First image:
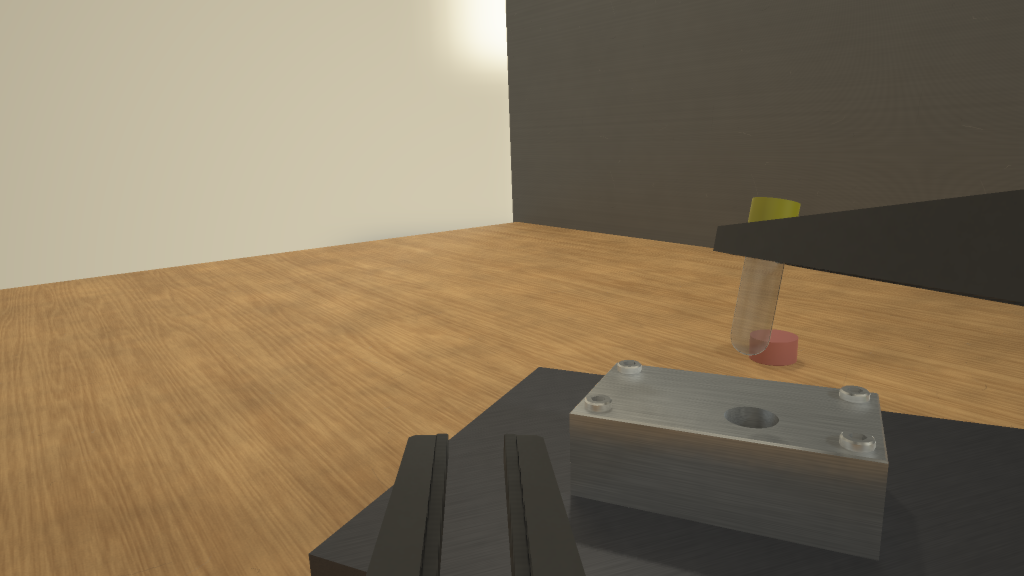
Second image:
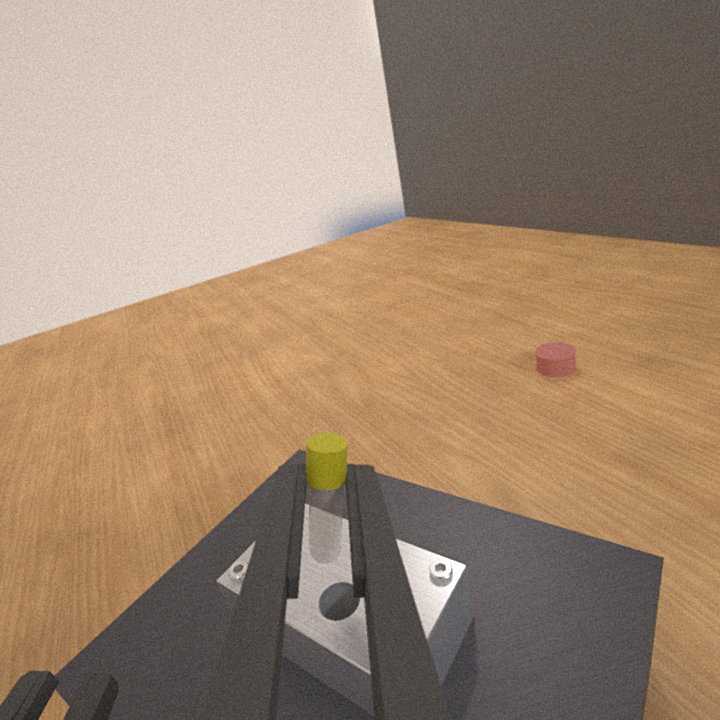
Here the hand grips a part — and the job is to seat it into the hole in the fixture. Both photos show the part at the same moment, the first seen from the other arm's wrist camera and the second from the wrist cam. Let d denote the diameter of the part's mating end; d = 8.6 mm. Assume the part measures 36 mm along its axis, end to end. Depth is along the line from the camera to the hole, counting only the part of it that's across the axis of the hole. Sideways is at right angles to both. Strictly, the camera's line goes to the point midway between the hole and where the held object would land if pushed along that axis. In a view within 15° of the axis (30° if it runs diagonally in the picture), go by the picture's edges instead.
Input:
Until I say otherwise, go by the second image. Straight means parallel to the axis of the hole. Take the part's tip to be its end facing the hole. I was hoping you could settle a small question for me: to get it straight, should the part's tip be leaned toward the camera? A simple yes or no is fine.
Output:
No

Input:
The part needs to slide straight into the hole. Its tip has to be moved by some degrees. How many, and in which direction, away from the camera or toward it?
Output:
4 degrees, away from the camera.

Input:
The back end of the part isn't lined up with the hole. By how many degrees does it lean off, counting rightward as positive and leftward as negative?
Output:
+15°

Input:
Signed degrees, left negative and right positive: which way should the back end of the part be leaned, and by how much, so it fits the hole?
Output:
-15°

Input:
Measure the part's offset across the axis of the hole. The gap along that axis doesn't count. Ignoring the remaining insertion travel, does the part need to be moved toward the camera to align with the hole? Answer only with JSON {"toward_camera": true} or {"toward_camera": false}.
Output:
{"toward_camera": true}
